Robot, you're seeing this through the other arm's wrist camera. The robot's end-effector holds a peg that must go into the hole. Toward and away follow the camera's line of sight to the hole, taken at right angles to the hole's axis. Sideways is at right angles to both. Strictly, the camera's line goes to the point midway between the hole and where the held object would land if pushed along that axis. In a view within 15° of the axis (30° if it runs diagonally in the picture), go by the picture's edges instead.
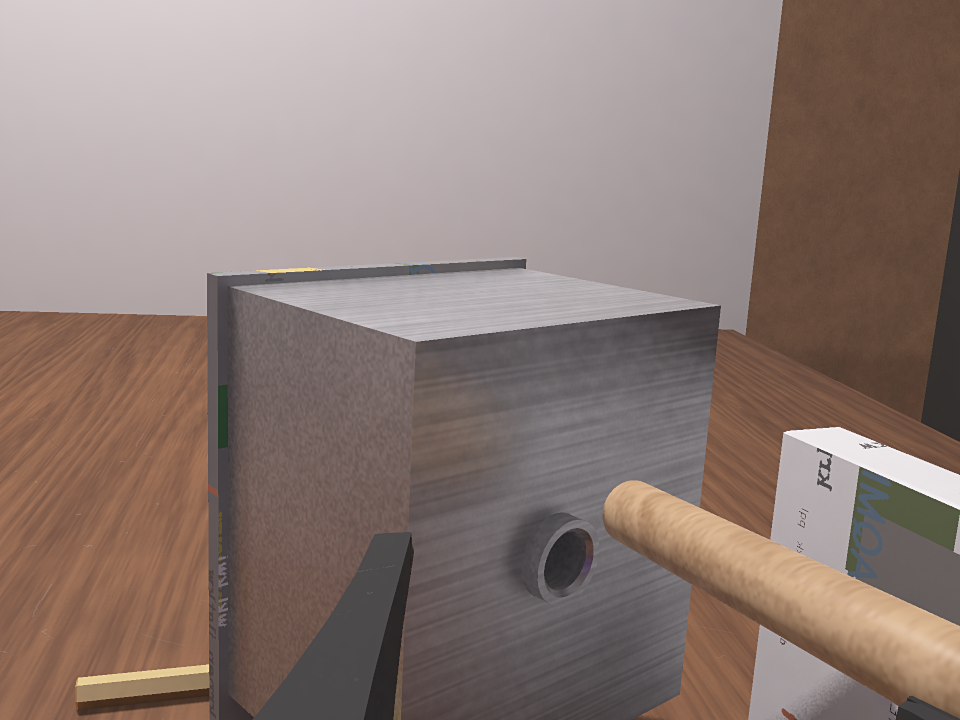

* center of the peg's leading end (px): (630, 511)
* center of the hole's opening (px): (569, 562)
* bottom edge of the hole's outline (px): (557, 591)
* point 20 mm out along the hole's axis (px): (653, 602)
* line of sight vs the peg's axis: 34°
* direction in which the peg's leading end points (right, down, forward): [-0.37, -0.12, 0.92]
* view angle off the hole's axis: 53°
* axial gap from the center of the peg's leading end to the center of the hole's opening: 13 mm
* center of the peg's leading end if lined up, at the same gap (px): (623, 588)
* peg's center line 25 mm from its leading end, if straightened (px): (754, 560)
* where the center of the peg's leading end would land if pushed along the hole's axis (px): (575, 489)
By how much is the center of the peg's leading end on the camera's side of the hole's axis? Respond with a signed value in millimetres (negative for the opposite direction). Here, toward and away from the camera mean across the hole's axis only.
7
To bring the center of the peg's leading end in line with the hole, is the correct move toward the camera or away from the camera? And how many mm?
7 mm away
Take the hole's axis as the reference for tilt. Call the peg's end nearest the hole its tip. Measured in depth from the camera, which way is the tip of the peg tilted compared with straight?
Away from the camera
